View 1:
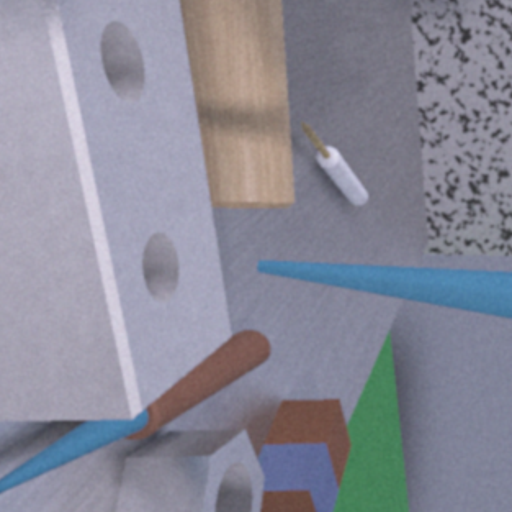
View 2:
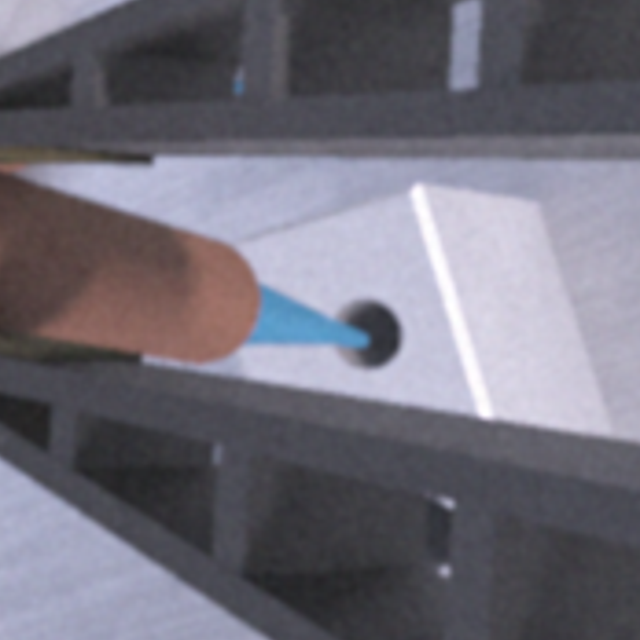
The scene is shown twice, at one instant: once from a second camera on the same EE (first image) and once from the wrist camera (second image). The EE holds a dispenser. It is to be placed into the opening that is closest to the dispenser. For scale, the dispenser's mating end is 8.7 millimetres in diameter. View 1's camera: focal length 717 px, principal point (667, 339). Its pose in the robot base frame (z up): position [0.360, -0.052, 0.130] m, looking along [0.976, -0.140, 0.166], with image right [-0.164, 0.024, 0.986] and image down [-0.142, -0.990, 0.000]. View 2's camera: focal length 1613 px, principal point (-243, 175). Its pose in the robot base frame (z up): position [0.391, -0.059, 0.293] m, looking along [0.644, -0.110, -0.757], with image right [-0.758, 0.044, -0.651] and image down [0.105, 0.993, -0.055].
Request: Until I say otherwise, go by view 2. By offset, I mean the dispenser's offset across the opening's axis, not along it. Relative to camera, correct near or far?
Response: Far
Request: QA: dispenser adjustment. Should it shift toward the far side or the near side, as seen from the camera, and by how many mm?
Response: Far side, 4.5 mm
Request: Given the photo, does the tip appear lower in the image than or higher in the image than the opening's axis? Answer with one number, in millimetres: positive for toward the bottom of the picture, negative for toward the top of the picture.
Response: 0.7
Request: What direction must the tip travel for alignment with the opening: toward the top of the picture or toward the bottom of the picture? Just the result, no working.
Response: Up
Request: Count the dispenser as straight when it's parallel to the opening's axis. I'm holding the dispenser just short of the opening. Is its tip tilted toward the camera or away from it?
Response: Away from the camera.
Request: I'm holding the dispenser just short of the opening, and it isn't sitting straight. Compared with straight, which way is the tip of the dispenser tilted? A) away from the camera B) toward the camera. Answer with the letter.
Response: A
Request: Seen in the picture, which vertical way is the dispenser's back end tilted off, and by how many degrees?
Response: Up, 6°
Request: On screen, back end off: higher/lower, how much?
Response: Higher, 6°
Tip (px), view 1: (259, 266)
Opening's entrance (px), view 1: (161, 267)
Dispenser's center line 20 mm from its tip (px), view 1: (411, 283)
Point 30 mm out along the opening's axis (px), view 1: (388, 271)
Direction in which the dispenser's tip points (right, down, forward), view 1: [-0.98, -0.11, -0.15]
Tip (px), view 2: (360, 339)
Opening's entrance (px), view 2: (366, 334)
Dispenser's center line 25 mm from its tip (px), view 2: (285, 321)
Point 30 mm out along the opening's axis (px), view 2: (274, 339)
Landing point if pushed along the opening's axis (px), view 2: (400, 337)
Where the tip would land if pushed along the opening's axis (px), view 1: (143, 264)
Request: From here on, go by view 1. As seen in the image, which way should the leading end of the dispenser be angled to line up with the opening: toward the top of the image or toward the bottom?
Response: bottom
